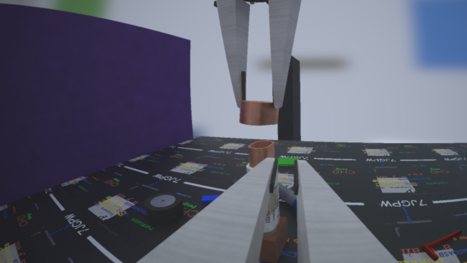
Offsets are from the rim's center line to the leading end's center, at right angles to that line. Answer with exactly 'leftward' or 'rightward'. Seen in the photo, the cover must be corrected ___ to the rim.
rightward
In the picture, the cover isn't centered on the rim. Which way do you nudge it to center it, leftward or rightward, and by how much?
Rightward, 1.5 mm
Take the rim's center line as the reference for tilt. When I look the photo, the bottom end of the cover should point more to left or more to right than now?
right
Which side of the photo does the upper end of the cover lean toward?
The right.
